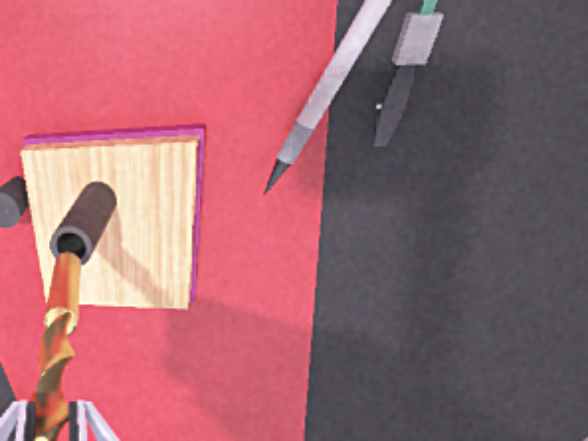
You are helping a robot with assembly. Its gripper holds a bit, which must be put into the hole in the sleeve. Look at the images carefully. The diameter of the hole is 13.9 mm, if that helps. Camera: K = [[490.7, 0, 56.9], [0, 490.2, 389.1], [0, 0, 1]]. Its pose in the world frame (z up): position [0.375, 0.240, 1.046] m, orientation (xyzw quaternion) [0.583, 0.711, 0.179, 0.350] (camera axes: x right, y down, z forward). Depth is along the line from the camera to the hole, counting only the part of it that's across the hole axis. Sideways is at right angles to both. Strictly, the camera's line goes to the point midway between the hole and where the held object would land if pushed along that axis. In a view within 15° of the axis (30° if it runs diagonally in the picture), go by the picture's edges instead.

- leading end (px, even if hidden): [67, 264]
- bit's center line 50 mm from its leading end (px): [61, 319]
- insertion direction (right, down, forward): [0.29, -0.66, 0.69]
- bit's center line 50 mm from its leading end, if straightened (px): [30, 330]
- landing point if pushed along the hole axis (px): [75, 251]
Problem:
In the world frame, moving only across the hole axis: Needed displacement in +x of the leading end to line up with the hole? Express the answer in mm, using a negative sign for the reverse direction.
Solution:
-1.4
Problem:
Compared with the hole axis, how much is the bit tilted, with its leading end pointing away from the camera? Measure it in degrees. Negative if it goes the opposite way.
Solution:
+12
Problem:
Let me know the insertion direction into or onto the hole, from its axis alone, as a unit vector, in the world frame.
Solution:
[0.00, 0.00, -1.00]
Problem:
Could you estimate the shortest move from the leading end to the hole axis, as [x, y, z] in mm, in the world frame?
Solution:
[-1.4, -2.2, 0.0]
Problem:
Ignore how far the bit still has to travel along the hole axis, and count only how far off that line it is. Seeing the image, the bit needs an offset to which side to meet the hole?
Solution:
The left
